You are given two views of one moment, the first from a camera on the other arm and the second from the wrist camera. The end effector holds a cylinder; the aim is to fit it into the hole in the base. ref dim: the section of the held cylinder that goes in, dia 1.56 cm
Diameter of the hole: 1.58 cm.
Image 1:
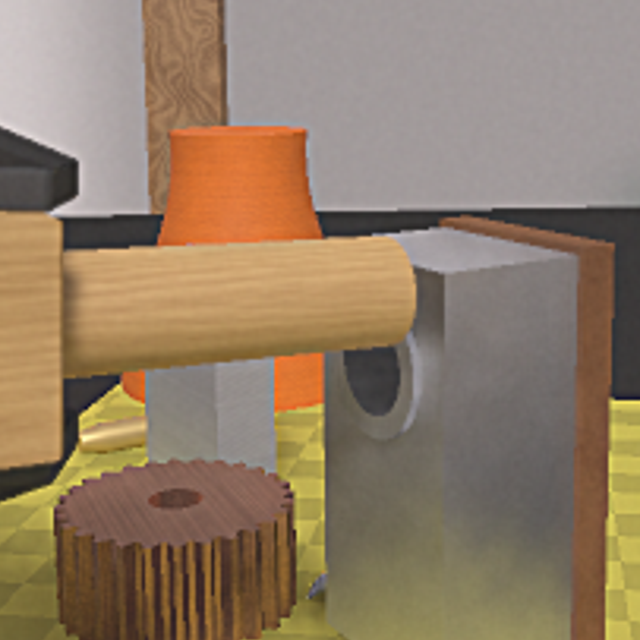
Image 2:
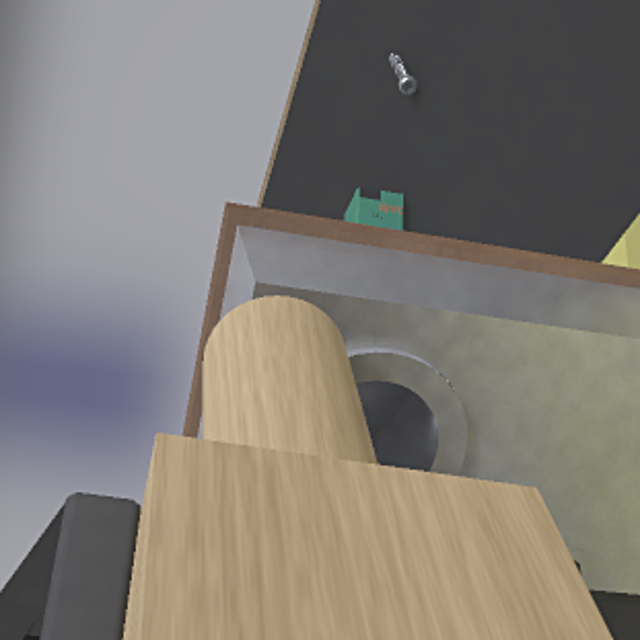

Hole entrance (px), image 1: (370, 365)
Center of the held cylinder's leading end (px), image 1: (386, 290)
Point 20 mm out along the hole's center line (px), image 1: (253, 385)
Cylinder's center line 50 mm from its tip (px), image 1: (36, 317)
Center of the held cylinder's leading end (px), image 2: (275, 363)
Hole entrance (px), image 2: (372, 444)
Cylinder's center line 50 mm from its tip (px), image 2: (310, 619)
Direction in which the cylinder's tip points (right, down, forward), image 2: [-0.15, -0.31, 0.94]
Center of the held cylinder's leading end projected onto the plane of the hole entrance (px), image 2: (272, 352)
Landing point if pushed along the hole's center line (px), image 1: (406, 288)
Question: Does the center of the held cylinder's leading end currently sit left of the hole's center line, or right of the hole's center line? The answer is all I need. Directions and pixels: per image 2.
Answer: Left
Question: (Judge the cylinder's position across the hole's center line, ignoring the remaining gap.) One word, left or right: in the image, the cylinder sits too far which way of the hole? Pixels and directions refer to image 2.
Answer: left
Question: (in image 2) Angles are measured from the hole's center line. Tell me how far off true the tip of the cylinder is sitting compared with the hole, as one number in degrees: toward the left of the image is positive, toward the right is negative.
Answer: -3°
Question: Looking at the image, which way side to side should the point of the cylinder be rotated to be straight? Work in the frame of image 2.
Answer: Left
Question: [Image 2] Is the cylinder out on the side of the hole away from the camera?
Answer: No
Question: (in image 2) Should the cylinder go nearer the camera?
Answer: No
